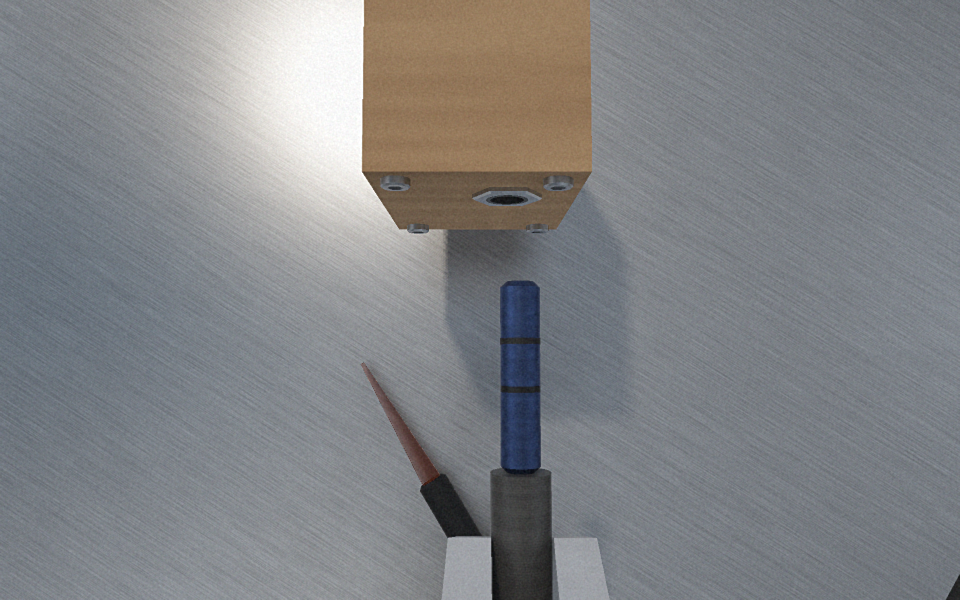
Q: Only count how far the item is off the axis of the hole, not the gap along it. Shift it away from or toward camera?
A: Away
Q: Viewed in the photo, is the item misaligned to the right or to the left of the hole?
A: Right
